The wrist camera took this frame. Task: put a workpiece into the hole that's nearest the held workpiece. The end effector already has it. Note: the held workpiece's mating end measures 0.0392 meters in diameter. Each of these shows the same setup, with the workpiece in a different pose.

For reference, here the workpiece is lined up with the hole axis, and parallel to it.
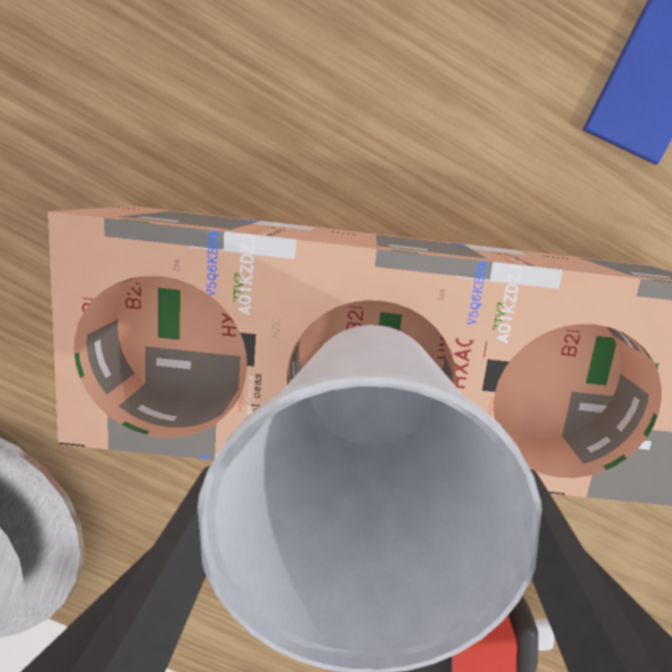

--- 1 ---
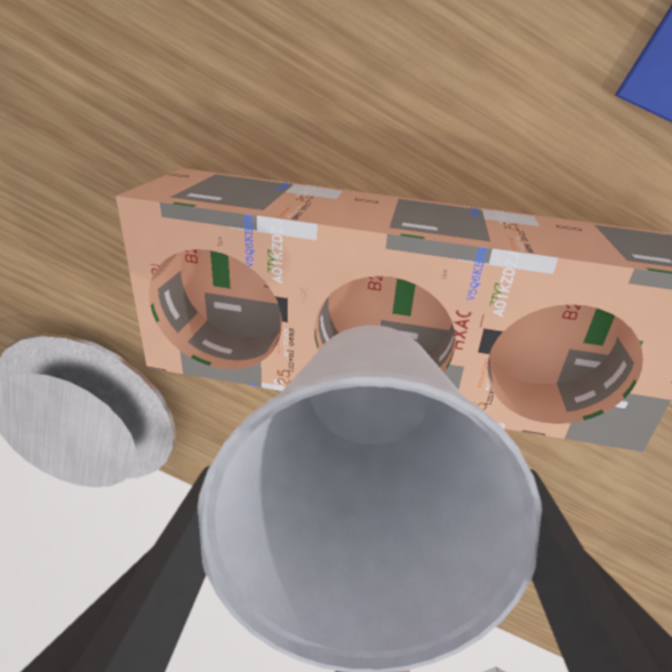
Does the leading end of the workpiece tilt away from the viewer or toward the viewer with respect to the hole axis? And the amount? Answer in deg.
away, 16°
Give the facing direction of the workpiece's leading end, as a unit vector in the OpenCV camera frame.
[0.00, -0.21, 0.98]

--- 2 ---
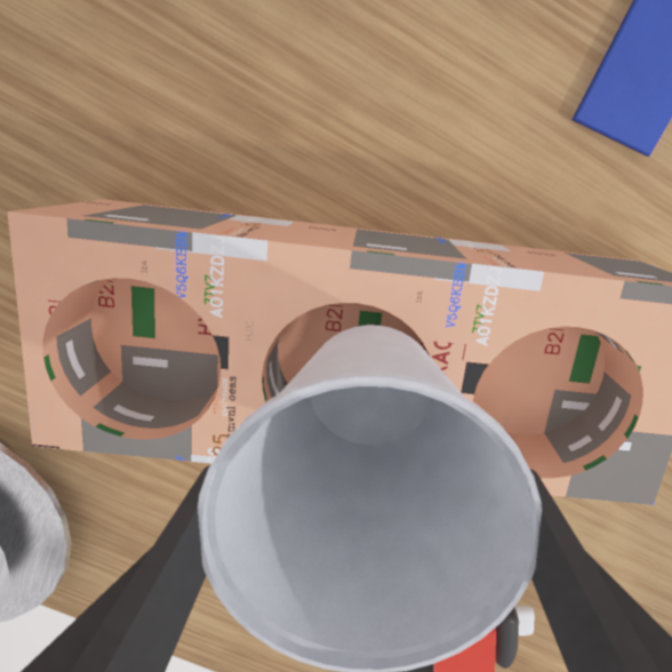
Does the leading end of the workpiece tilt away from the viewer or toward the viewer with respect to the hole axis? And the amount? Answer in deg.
away, 3°
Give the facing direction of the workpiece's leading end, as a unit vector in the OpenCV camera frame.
[0.00, -0.21, 0.98]

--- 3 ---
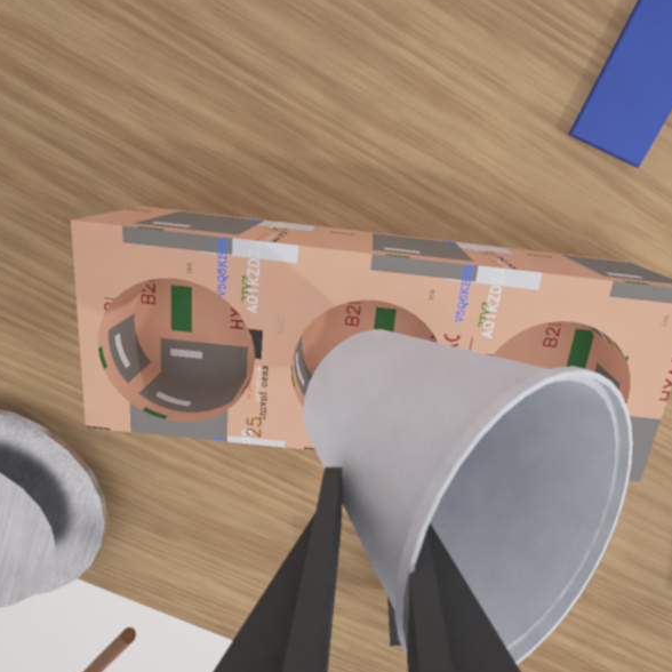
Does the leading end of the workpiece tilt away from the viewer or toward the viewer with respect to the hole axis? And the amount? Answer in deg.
away, 3°
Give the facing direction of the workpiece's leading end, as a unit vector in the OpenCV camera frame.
[-0.53, -0.20, 0.82]

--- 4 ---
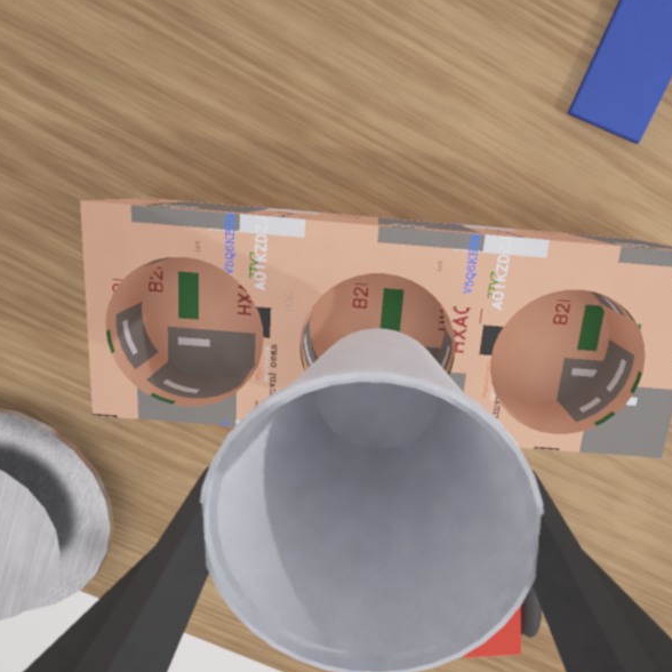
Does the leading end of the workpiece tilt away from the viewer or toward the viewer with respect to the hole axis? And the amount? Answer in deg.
away, 2°
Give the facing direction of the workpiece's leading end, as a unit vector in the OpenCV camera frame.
[0.03, -0.19, 0.98]

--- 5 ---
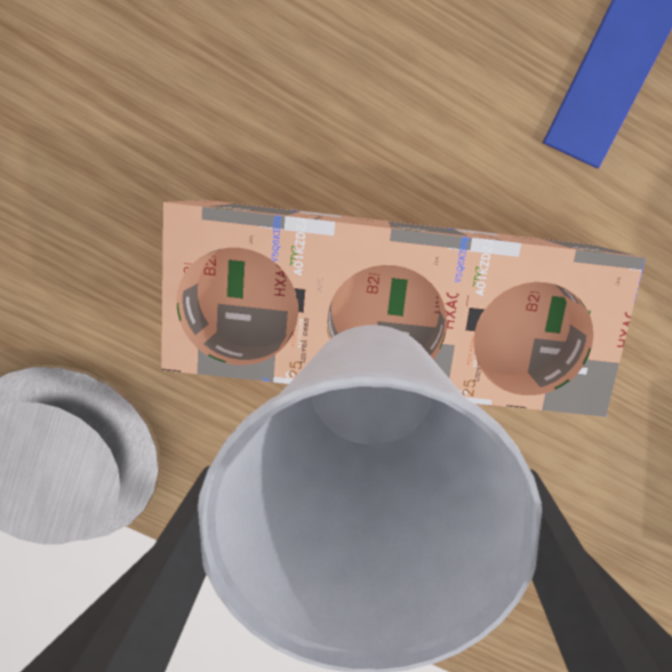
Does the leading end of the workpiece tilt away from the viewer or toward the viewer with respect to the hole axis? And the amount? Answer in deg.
0°
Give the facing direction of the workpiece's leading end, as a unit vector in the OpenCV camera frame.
[0.00, -0.22, 0.98]

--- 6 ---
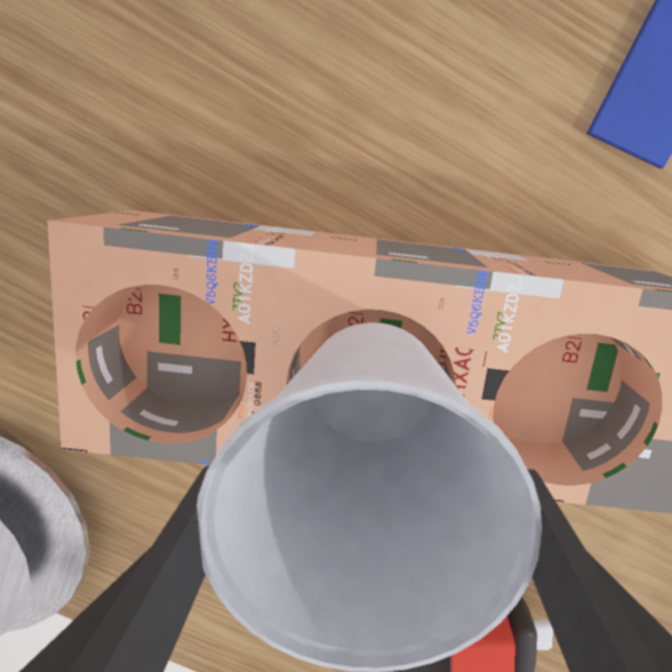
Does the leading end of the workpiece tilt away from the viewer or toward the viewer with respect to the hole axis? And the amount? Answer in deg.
0°
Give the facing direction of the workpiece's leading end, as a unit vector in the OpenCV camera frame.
[0.01, -0.23, 0.97]

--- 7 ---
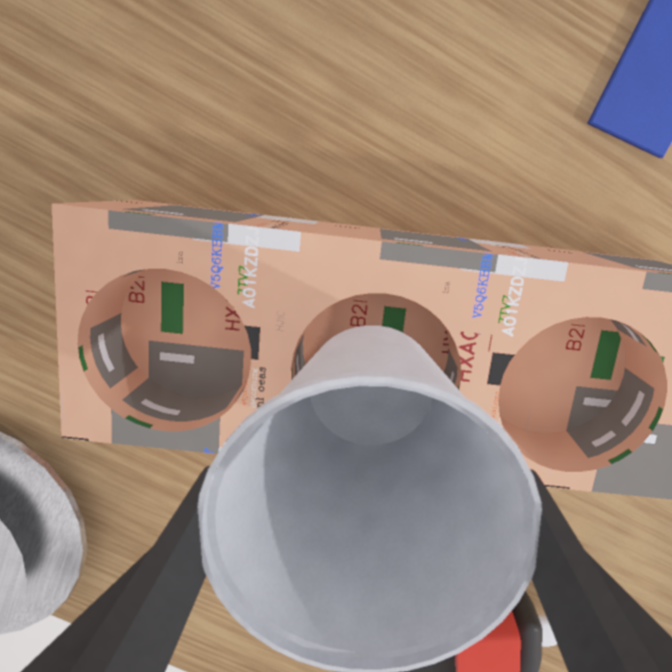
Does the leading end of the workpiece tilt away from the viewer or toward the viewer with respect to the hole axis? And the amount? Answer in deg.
0°
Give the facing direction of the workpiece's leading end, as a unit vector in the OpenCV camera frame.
[0.00, -0.21, 0.98]
